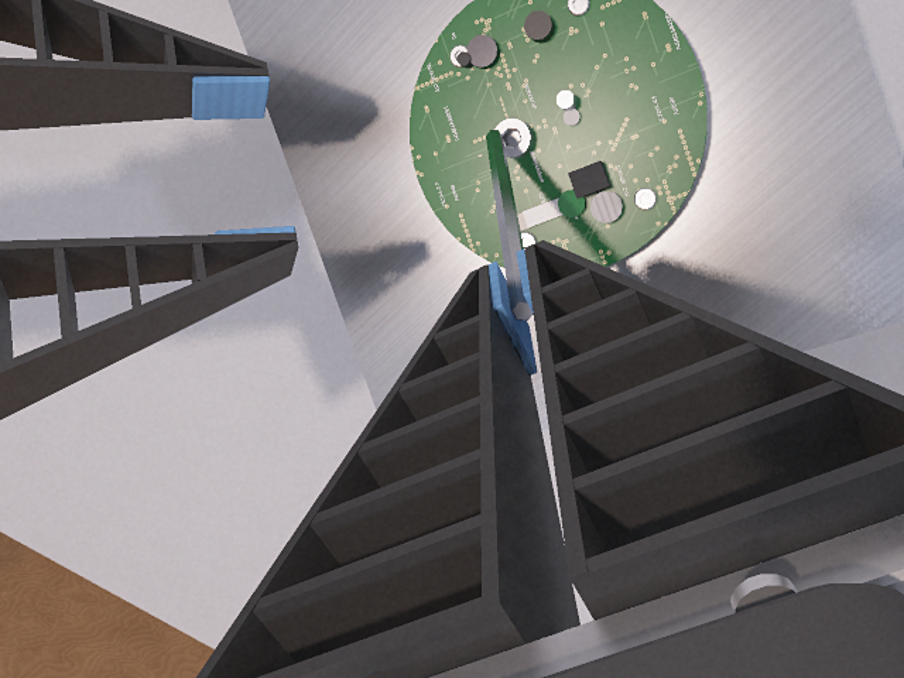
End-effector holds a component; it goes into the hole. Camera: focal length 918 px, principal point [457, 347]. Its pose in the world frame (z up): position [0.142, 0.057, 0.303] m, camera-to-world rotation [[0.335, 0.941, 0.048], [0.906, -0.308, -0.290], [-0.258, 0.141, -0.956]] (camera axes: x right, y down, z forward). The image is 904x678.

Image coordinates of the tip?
[494, 136]

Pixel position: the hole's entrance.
[511, 138]

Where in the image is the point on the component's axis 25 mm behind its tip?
[500, 174]

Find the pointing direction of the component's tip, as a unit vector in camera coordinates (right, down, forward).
[-0.02, -0.51, 0.86]

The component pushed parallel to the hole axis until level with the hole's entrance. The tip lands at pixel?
[499, 138]

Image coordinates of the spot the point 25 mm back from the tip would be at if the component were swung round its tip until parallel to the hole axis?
[467, 127]

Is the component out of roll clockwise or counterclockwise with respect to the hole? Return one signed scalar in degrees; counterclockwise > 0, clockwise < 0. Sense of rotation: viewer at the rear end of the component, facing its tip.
+3

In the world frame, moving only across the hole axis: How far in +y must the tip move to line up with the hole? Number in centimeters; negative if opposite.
+0.28

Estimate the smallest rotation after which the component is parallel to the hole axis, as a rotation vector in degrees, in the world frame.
[6, -27, 0]

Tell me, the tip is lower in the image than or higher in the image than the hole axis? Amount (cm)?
0.00 cm

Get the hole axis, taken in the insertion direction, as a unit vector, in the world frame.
[0.00, 0.00, -1.00]

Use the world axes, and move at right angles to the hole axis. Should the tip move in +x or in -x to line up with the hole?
+x

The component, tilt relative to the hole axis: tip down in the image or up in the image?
up

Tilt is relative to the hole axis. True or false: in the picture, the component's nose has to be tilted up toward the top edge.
False

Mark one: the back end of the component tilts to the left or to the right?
right

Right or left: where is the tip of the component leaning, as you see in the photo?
left

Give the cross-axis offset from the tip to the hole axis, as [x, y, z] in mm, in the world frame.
[1.0, 2.8, 0.0]
